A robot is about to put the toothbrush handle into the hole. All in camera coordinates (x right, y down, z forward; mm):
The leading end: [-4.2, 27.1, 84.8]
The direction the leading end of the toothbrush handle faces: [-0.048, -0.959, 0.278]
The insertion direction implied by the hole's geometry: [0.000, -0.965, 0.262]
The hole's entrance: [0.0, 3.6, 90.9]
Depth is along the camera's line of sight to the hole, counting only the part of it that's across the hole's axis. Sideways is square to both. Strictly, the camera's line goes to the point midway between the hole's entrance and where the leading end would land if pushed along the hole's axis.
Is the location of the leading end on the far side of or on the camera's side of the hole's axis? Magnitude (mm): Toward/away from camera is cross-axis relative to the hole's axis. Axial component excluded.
0.4 mm to the far side
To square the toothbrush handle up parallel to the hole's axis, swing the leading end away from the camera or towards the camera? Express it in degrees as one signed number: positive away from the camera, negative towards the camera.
-1.0
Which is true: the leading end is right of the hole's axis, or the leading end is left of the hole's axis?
Left
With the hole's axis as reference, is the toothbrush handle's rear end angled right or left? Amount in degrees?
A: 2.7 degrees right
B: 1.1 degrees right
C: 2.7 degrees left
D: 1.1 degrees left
A
